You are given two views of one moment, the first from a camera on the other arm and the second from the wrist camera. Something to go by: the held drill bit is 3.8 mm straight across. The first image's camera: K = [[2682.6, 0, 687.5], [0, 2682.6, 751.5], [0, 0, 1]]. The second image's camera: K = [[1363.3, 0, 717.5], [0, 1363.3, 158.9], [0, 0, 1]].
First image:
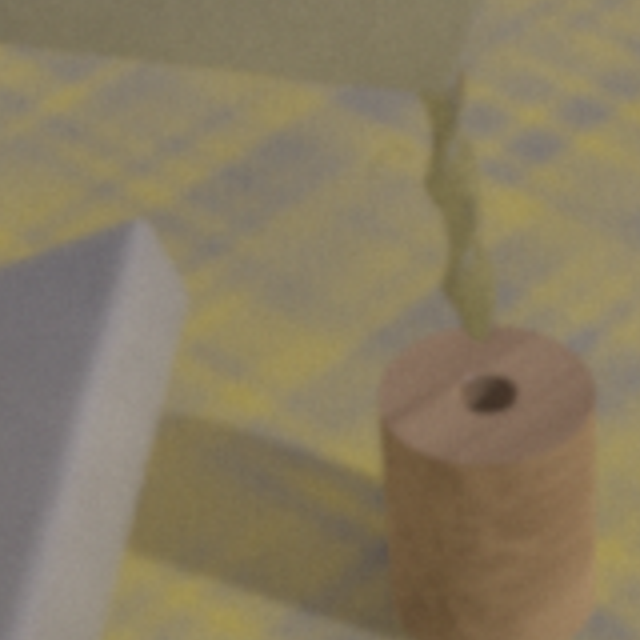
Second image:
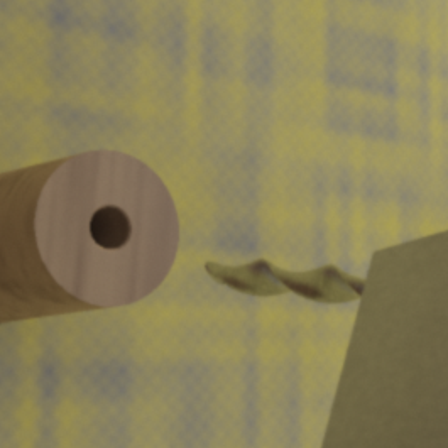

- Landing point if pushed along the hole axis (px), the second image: (144, 284)
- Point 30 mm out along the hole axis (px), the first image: (474, 46)
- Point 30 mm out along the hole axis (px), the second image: (305, 190)
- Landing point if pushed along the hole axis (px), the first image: (479, 454)
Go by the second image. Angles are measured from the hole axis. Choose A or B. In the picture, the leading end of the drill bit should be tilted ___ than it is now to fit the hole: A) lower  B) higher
A
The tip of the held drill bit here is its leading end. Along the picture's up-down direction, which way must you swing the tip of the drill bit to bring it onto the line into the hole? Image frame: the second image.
Downward
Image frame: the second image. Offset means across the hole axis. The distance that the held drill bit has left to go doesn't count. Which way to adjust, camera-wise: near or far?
Near.
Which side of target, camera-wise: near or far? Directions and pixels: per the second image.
Far.
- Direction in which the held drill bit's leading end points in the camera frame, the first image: [0.04, 0.56, 0.83]
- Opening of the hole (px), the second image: (110, 227)
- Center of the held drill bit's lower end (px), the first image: (474, 324)
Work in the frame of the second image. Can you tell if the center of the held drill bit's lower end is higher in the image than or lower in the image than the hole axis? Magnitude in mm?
6.5 mm lower
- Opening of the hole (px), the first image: (486, 392)
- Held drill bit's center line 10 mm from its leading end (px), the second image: (286, 279)
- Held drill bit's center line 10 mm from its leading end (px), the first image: (458, 221)
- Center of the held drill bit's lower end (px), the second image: (218, 273)
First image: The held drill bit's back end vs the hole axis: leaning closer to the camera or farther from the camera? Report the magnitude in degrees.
8° closer
